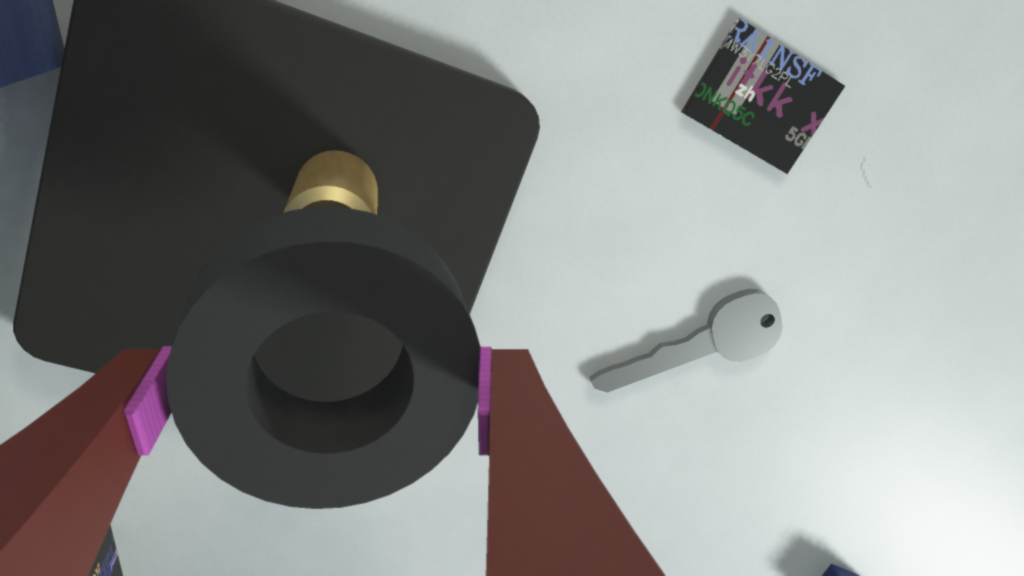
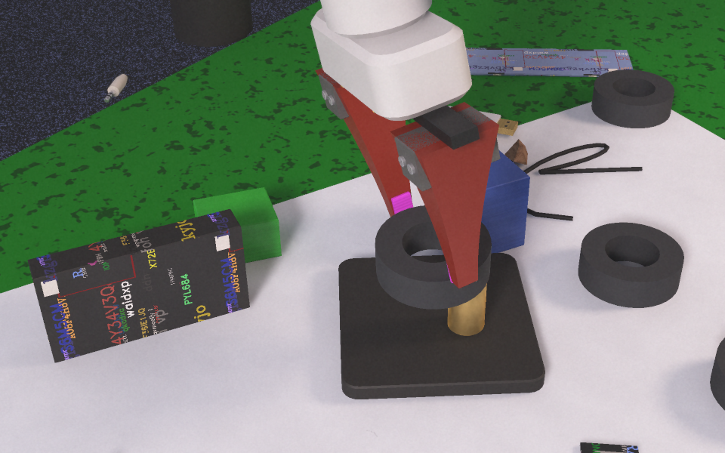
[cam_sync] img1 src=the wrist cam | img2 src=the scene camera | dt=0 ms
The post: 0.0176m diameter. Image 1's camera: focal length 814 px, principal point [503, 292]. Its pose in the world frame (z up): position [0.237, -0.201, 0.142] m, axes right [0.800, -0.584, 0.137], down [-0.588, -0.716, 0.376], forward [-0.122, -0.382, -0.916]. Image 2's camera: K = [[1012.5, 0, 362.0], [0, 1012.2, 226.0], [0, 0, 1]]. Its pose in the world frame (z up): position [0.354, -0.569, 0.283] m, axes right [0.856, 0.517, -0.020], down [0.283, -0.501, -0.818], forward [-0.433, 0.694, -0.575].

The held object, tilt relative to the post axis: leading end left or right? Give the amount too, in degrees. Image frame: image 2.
0.6° right

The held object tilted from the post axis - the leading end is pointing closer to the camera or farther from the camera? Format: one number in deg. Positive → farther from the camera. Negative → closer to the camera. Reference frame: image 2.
+5.4

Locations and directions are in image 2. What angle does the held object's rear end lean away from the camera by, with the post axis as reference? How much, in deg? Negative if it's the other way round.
-5.4

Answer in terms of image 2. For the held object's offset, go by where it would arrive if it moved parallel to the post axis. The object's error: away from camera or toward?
Toward the camera.

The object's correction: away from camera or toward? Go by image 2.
Away from the camera.

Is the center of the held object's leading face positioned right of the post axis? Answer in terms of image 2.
no

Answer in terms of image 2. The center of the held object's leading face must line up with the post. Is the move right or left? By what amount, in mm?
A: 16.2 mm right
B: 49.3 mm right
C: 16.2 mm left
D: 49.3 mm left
A
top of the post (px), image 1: [328, 235]
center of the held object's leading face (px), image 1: [329, 338]
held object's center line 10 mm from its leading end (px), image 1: [330, 365]
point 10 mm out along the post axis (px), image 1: [324, 253]
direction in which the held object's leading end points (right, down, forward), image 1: [-0.21, -0.42, 0.88]
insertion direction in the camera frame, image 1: [-0.14, -0.38, 0.92]
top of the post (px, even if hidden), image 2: [468, 271]
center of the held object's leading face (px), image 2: [432, 269]
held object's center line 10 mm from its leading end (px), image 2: [433, 253]
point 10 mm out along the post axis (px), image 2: [469, 253]
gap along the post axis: 5.9 mm
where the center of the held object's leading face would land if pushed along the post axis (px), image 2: [432, 279]
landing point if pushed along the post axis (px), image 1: [331, 324]

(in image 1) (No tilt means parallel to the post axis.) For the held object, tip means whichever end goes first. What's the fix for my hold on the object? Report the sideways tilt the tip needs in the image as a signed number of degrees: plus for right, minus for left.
5.1°

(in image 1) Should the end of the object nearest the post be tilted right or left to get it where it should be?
right
